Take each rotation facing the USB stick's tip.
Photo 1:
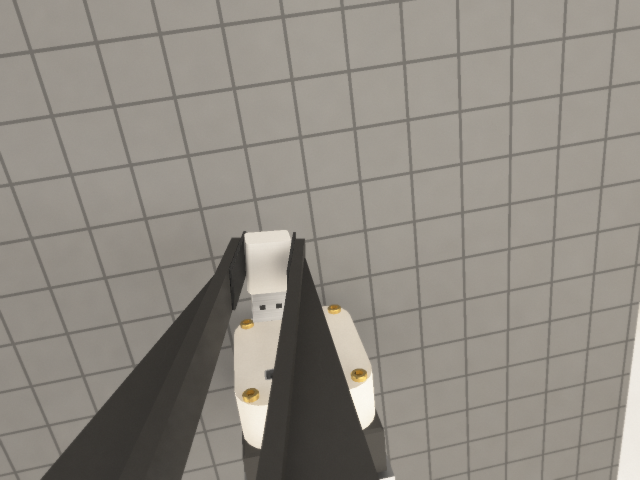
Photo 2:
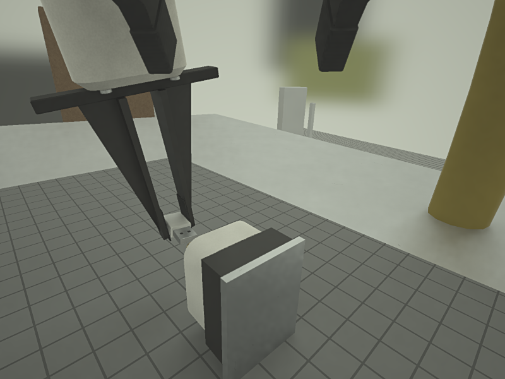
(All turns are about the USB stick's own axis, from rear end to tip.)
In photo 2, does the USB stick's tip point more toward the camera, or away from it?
toward
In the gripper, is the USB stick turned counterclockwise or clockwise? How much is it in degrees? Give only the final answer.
13 degrees clockwise
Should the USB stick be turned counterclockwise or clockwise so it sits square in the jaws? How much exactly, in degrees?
13 degrees counterclockwise
